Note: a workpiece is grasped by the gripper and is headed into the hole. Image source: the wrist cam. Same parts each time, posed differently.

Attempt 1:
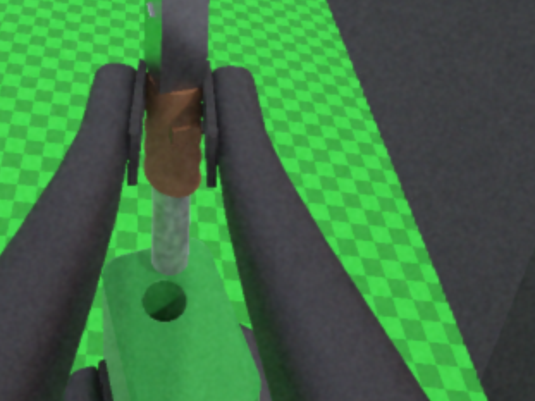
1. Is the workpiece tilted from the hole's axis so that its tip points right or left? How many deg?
0°
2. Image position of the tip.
x=169, y=261
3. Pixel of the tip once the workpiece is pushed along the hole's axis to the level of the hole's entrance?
x=169, y=277

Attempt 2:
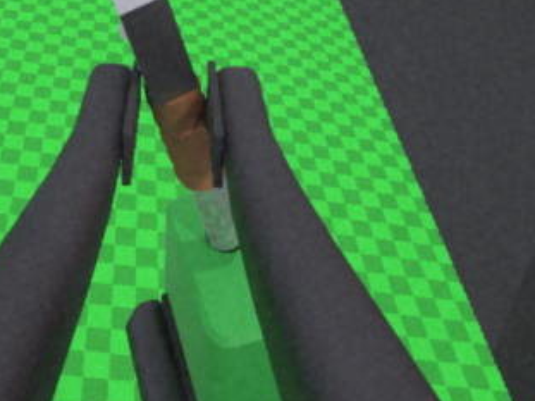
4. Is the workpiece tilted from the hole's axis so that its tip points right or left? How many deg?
18° right
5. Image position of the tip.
x=227, y=235
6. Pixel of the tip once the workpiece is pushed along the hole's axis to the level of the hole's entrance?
x=226, y=247

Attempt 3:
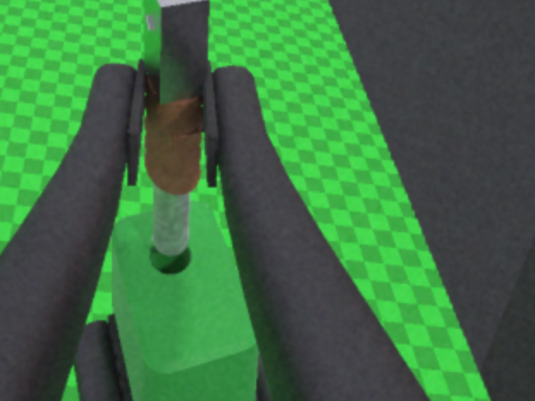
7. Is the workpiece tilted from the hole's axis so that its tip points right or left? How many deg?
0°
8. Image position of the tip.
x=170, y=240
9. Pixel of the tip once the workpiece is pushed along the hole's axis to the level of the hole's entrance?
x=170, y=255

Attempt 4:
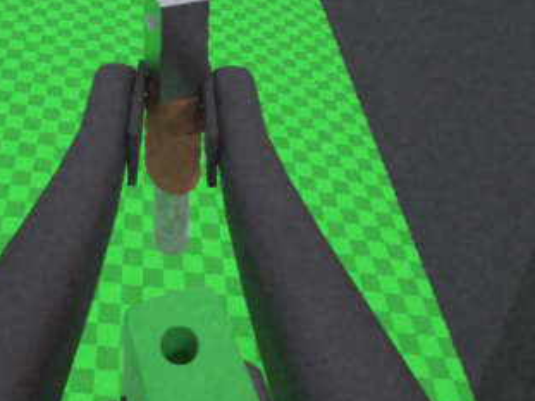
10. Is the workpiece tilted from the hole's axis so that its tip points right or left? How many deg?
0°
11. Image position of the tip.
x=170, y=240
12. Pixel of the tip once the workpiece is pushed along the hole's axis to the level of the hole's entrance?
x=168, y=344

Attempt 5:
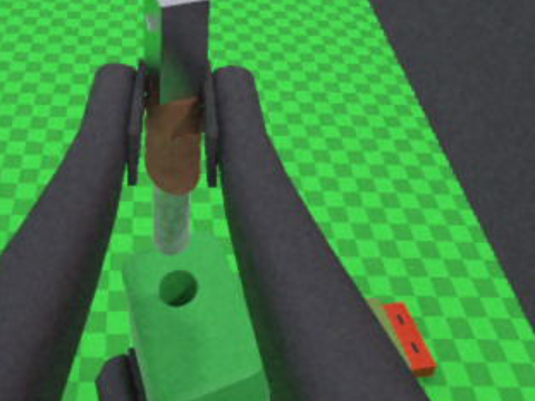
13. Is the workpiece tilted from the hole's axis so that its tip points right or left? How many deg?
7° left
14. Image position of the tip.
x=170, y=240
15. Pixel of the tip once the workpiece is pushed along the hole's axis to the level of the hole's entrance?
x=178, y=296

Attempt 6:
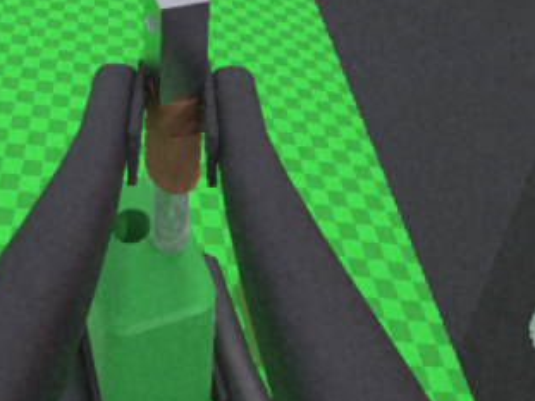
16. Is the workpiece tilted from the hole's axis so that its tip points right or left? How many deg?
0°
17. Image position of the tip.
x=170, y=238
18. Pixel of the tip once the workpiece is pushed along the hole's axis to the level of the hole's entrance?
x=170, y=247

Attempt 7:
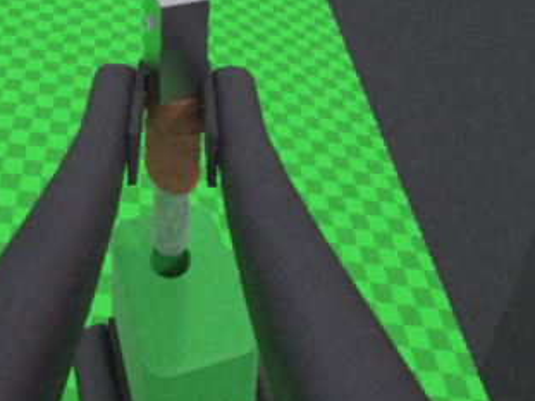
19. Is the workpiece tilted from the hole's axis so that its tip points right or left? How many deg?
0°
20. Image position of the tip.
x=170, y=240
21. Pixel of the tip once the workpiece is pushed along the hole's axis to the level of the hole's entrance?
x=170, y=258

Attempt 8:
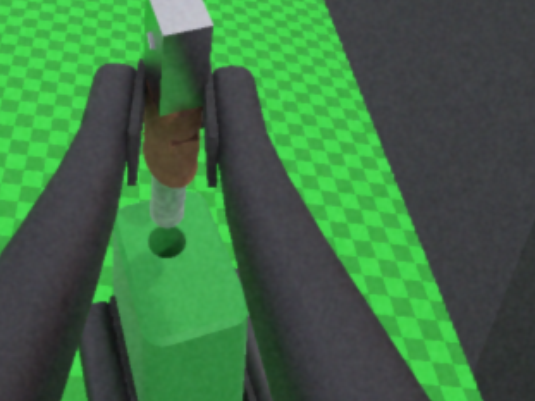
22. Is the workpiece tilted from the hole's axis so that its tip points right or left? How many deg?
1° left
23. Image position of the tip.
x=167, y=211
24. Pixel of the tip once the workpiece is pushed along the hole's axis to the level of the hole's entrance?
x=166, y=257
